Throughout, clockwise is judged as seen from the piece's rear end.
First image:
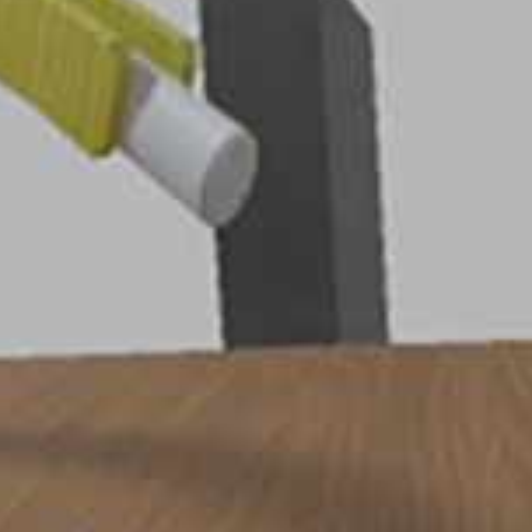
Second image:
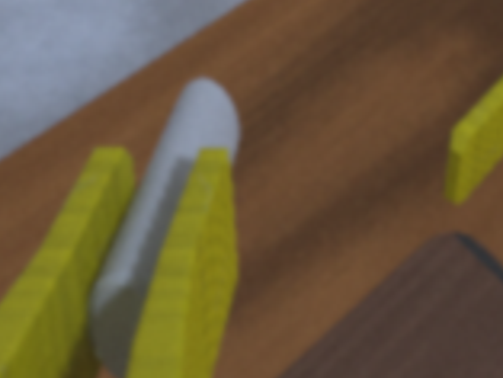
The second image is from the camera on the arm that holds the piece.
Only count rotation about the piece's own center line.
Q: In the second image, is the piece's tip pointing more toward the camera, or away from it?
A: Away
